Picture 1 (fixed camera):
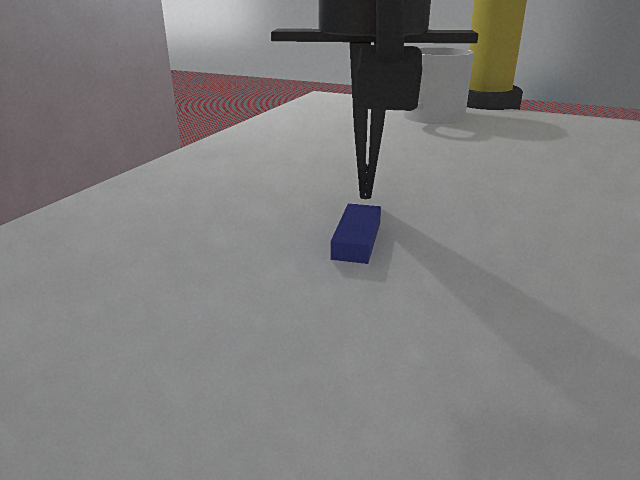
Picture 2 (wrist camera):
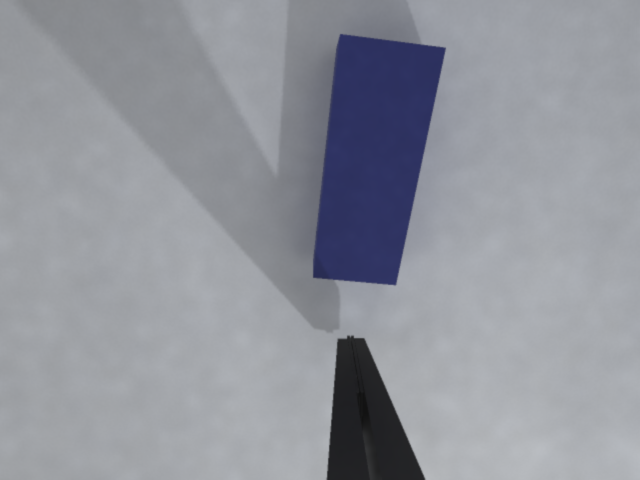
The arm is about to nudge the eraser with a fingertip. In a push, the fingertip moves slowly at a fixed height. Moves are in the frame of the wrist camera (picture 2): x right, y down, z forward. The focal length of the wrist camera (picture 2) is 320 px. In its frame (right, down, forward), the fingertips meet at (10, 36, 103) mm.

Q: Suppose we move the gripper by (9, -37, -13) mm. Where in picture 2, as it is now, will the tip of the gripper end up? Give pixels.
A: (386, 237)

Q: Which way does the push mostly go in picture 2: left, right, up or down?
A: up

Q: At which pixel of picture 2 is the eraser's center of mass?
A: (367, 172)

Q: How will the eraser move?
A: It slides, and turns counterclockwise by about 10° (seen from above).
